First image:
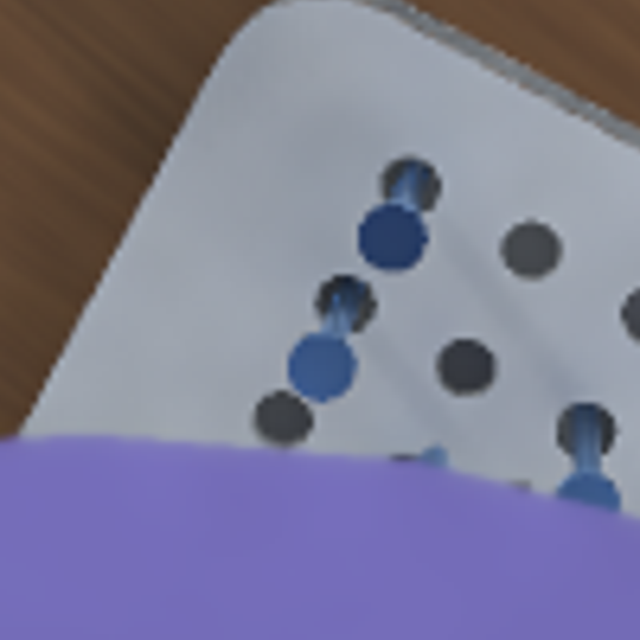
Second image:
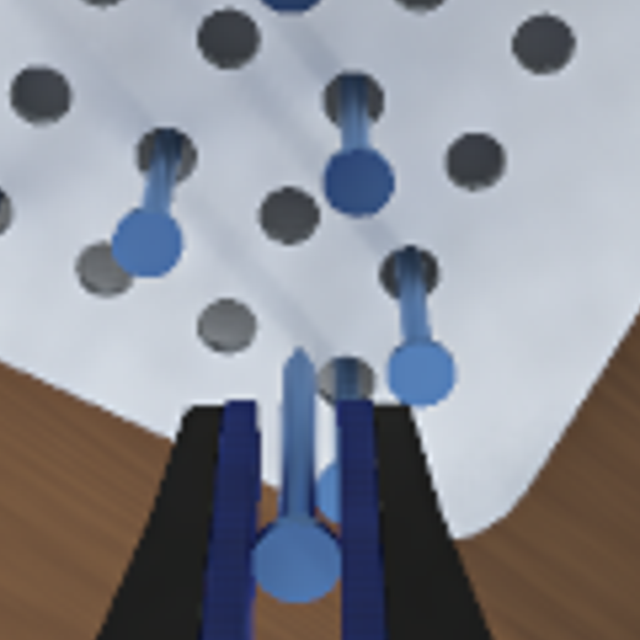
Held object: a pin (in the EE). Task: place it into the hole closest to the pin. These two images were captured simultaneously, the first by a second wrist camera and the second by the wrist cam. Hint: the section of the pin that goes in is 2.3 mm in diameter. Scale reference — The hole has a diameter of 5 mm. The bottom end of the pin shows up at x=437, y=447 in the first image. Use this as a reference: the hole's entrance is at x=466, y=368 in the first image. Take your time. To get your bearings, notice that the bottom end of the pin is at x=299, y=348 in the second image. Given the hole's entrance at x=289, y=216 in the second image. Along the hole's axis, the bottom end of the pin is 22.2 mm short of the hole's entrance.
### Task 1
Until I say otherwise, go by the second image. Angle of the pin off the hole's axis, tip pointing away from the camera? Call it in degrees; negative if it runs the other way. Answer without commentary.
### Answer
0

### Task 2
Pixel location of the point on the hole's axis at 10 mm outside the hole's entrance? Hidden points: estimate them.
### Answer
x=287, y=266

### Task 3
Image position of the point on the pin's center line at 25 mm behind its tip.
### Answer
x=297, y=545

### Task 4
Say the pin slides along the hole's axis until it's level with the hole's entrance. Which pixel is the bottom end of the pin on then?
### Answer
x=301, y=225

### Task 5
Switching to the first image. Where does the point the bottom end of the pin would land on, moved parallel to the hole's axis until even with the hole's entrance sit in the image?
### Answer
x=454, y=358

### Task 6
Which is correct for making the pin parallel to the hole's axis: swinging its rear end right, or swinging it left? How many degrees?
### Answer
Hard to tell from this view: somewhere between 24° left and 6° right. A closer look or another angle would help.

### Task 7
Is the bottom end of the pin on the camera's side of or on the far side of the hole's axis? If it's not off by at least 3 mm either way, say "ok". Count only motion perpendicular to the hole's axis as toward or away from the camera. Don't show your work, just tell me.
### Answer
ok
